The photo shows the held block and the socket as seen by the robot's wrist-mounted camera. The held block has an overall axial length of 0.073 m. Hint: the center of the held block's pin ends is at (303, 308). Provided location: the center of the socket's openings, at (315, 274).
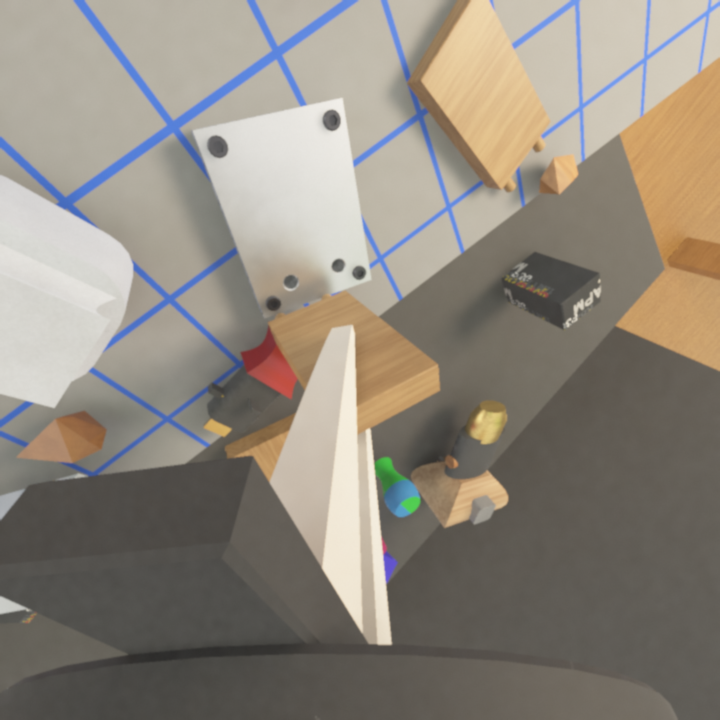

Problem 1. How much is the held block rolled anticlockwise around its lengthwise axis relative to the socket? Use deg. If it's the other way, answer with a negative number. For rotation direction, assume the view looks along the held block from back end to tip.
2

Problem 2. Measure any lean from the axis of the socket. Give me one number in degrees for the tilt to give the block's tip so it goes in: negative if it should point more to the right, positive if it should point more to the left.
-2°

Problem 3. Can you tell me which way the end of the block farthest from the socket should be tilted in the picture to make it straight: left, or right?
Left

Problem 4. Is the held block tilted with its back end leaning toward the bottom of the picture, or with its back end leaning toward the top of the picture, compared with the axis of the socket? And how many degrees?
0°

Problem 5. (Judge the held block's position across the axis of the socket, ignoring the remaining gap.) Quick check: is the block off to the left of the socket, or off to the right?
It's off to the left.

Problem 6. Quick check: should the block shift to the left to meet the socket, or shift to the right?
It should shift to the right.

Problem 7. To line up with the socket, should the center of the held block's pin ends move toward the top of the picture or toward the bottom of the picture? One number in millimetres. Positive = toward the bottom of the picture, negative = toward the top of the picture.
-13.8

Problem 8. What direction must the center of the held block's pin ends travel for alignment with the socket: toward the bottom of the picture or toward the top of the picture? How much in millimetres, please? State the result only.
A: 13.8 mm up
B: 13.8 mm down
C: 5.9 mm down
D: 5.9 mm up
A
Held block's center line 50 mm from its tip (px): (354, 365)
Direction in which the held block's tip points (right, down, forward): [-0.45, -0.48, 0.75]
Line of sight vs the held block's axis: 29°
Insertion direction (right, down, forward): [-0.42, -0.49, 0.76]
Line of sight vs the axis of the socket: 26°
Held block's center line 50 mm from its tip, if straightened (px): (349, 366)
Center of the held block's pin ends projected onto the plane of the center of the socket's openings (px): (302, 307)
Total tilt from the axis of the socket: 2°
